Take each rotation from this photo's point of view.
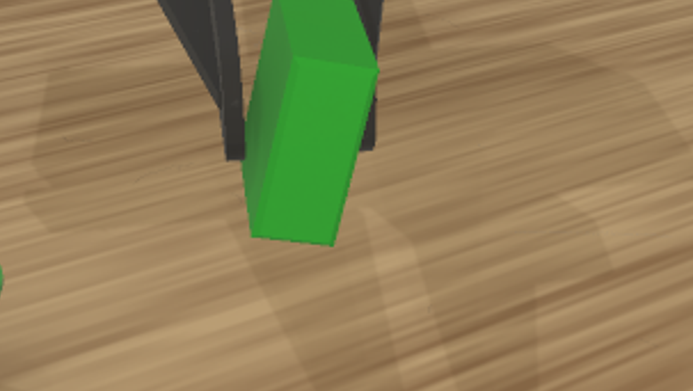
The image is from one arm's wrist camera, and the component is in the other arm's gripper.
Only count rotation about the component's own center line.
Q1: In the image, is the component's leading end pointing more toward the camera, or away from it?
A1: toward
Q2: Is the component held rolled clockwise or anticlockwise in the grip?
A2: clockwise
